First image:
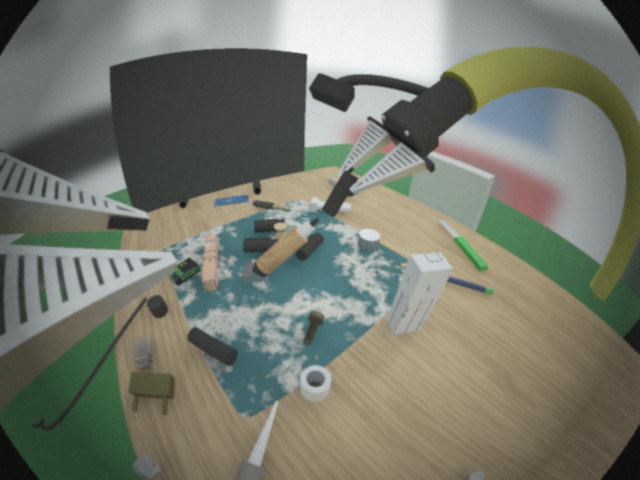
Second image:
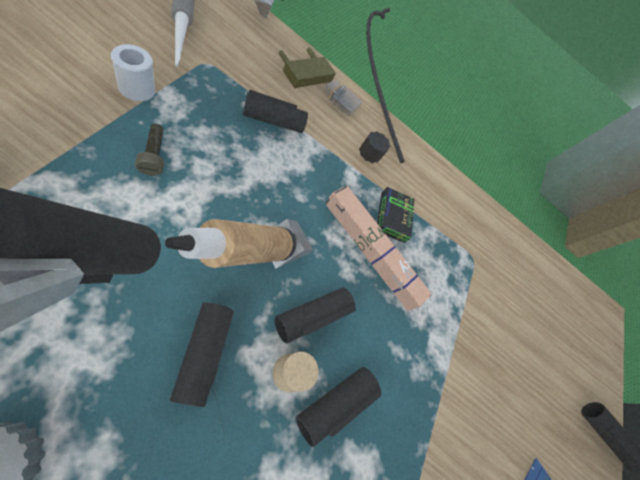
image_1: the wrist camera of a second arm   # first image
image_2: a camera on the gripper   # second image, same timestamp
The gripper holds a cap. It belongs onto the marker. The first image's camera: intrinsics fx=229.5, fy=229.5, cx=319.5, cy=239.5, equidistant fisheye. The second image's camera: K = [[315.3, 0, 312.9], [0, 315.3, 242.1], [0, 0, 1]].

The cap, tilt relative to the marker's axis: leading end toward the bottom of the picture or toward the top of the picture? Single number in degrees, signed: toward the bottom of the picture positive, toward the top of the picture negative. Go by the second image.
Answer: 5
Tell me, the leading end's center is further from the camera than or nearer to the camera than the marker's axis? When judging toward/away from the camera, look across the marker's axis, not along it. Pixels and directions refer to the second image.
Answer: Further
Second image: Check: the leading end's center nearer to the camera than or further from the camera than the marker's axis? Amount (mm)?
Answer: 2.0 mm further
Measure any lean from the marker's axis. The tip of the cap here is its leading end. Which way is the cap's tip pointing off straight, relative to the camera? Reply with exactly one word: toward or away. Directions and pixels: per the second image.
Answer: away
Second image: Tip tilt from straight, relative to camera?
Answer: 18° away from the camera.
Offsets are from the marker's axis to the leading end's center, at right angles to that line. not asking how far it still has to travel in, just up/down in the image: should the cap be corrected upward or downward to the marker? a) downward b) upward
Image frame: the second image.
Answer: b
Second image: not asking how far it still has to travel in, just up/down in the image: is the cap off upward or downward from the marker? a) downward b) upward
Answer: a
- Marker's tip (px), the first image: [318, 218]
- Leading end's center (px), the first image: [328, 212]
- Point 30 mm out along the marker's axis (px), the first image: [340, 200]
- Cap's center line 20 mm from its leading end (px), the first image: [338, 196]
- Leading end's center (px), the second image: [136, 248]
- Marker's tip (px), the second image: [169, 242]
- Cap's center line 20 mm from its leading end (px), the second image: [91, 243]
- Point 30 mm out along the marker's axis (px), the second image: [83, 242]
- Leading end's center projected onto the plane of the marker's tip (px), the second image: [164, 248]
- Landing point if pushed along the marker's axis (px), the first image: [319, 220]
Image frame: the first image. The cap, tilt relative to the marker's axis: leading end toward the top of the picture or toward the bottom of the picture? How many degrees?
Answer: 18° down
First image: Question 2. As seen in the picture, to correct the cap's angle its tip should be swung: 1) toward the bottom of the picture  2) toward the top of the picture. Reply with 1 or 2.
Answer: 2
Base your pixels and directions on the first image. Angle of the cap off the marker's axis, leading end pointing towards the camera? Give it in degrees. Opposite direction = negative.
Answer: -5
